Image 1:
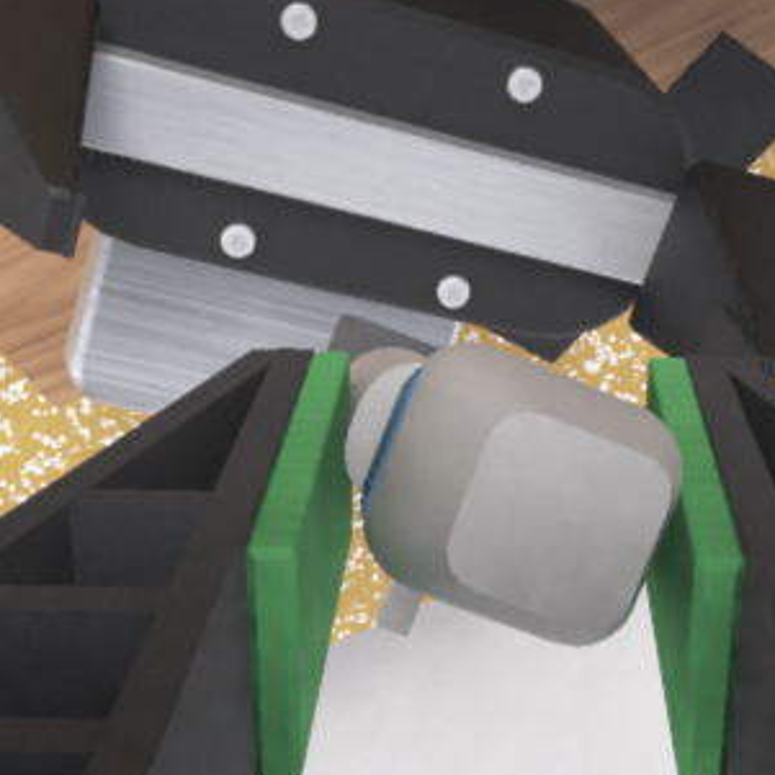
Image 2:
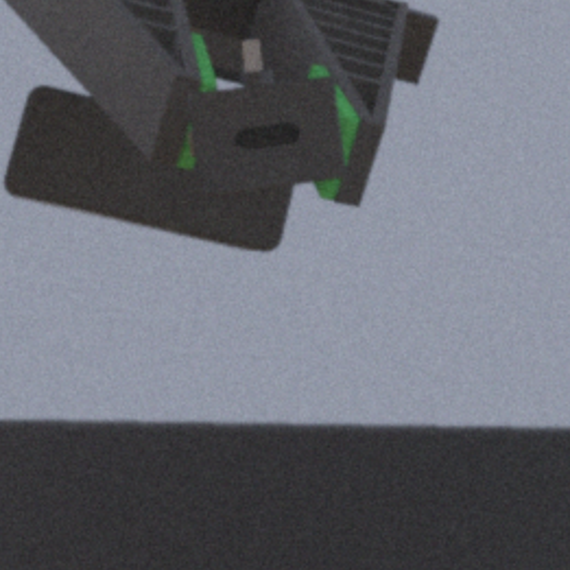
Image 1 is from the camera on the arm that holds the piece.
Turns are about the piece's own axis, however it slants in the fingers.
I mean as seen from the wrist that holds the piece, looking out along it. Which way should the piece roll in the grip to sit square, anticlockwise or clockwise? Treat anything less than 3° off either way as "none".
anticlockwise

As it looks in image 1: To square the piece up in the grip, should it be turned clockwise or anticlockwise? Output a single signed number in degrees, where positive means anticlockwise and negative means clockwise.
21

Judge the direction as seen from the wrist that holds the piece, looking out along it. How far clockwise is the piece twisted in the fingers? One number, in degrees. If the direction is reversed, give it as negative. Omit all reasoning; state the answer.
21

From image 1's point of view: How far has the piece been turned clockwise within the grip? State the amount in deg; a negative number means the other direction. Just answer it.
21

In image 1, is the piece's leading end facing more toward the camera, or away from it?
away
